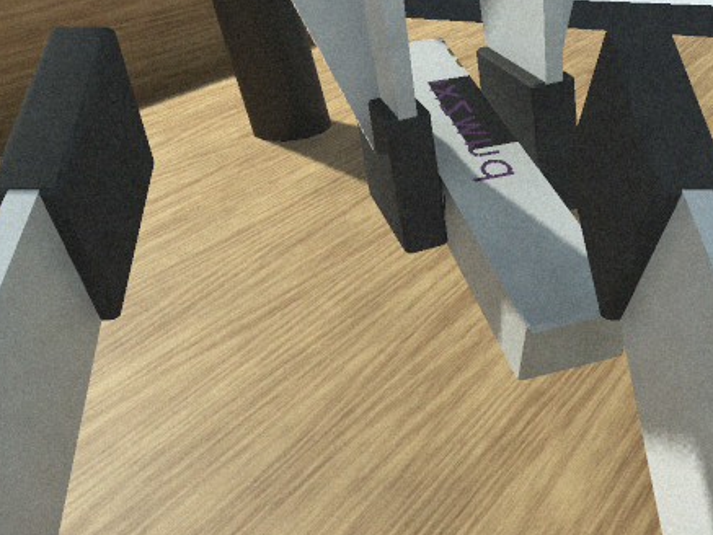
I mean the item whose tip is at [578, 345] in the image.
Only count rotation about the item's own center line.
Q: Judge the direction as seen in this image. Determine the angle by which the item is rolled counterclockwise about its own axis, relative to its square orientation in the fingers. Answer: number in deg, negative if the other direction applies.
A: -5

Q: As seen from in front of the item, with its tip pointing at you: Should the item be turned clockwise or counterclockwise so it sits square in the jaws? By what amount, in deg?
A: counterclockwise, 5°

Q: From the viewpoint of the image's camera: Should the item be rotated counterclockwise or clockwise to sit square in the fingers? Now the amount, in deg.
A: counterclockwise, 5°

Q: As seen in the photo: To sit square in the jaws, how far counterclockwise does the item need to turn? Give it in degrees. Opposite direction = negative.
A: 5
